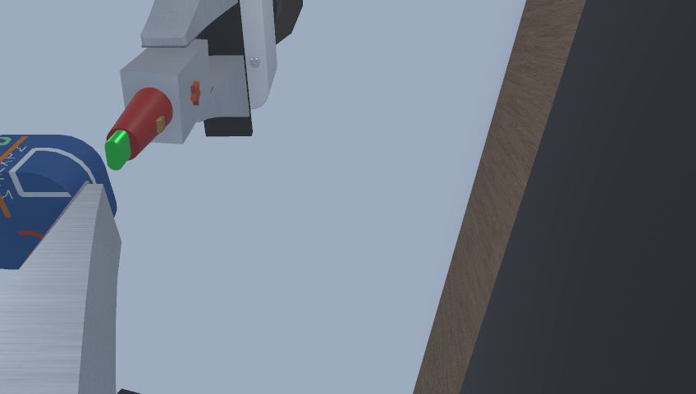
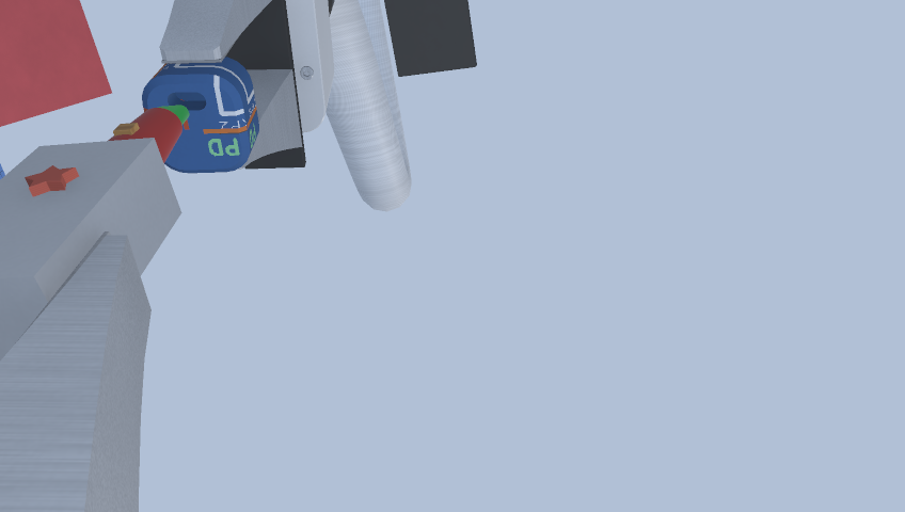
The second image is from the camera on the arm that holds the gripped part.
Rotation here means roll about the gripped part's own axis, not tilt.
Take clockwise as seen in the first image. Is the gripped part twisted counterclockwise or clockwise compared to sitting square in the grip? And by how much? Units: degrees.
5.0 degrees clockwise
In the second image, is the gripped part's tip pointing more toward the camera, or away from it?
away
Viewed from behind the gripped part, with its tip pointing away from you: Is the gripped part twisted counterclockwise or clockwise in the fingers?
counterclockwise
